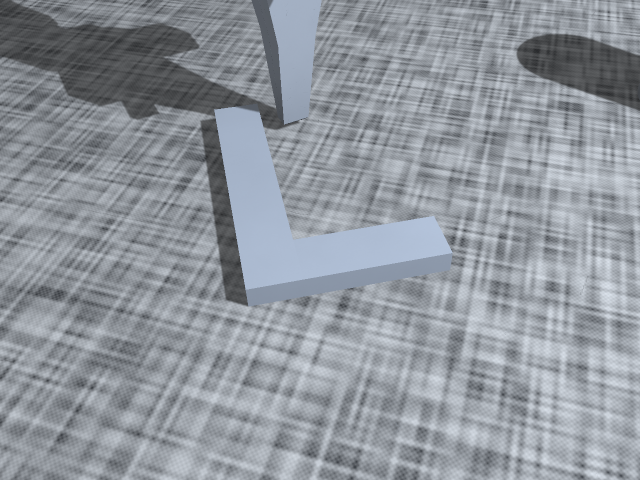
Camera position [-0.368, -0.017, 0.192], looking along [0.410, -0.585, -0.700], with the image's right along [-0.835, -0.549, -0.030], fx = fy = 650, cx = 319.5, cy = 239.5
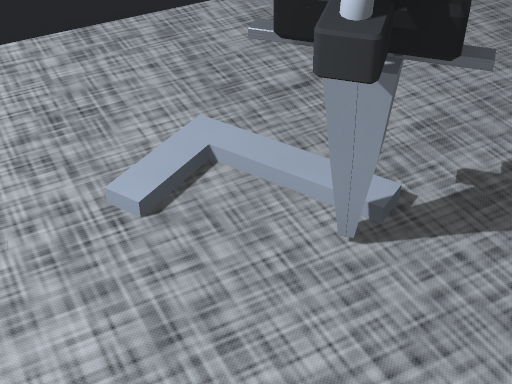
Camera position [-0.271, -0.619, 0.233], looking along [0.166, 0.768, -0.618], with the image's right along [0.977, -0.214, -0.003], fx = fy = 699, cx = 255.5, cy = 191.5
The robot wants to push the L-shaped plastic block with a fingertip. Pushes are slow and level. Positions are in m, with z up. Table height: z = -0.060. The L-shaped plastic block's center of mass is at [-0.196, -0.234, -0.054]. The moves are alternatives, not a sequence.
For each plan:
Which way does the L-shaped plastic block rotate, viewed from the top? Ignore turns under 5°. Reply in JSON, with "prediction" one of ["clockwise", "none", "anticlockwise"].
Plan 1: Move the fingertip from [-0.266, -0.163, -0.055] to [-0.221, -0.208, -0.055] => {"prediction": "none"}
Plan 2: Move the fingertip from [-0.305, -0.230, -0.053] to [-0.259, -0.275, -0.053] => {"prediction": "anticlockwise"}
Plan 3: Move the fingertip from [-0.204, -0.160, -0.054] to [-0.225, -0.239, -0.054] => {"prediction": "anticlockwise"}
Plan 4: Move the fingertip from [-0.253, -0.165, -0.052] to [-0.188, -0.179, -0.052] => {"prediction": "clockwise"}
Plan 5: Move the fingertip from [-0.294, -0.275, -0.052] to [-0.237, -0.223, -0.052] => {"prediction": "clockwise"}
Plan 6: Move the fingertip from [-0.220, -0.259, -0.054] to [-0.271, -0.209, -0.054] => {"prediction": "clockwise"}
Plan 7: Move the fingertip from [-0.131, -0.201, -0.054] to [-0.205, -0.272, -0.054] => {"prediction": "clockwise"}
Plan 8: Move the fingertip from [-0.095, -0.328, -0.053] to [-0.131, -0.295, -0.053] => {"prediction": "none"}
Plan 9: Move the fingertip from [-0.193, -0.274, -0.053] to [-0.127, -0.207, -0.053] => {"prediction": "anticlockwise"}
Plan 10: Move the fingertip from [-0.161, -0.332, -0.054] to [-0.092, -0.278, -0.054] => {"prediction": "anticlockwise"}
